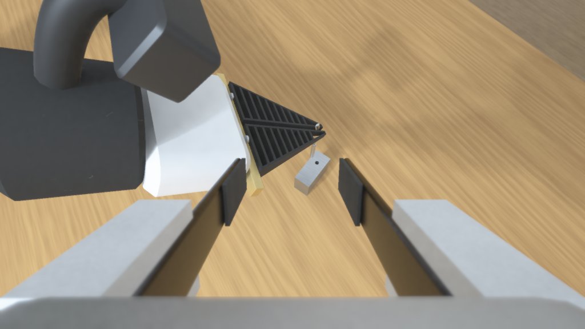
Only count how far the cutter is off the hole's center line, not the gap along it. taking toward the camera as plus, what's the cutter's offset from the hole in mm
+4.1 mm
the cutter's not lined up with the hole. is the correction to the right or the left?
to the right
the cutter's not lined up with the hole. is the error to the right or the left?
to the left
